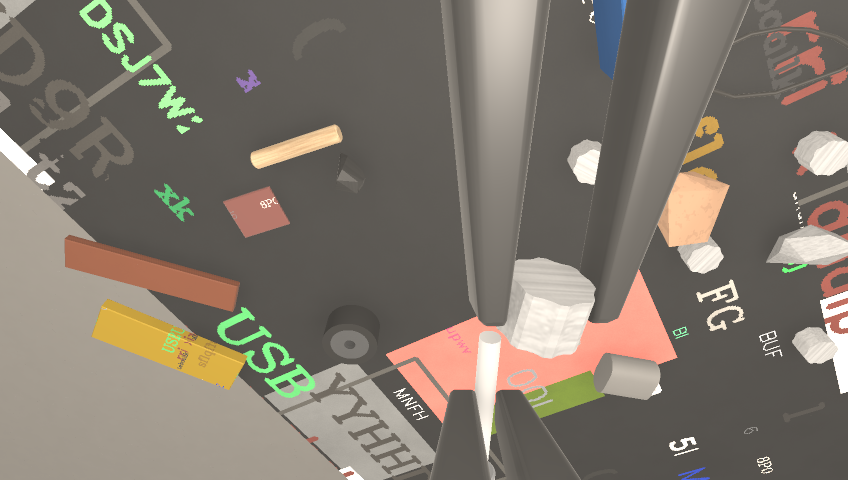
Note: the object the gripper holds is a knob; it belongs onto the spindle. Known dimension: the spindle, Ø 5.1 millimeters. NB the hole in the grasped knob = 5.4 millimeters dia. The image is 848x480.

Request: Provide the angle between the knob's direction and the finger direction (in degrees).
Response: 9 degrees
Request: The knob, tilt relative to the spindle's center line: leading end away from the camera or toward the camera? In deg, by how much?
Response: Away, 1 degree
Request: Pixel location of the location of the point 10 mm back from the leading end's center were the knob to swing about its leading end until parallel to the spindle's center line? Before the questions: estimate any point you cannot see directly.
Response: (541,294)
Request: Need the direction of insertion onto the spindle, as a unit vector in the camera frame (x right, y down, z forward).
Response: [-0.03, 0.90, 0.43]
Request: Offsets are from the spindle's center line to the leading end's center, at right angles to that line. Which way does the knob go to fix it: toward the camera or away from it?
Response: Toward the camera, 3.2 mm.
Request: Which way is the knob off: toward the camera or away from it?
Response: Away from the camera, 3.2 mm.
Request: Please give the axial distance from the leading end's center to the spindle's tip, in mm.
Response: 1.5 mm
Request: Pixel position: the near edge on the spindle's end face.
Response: (489,343)
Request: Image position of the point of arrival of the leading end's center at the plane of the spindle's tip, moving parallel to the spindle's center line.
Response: (535,336)
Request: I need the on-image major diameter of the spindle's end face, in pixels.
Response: 22 px
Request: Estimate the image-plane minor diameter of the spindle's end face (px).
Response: 13 px
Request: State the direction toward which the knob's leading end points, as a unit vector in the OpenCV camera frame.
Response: [-0.16, 0.88, 0.46]
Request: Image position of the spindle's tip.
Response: (490,337)
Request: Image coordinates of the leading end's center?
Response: (536,330)
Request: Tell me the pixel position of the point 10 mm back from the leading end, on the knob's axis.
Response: (547,295)
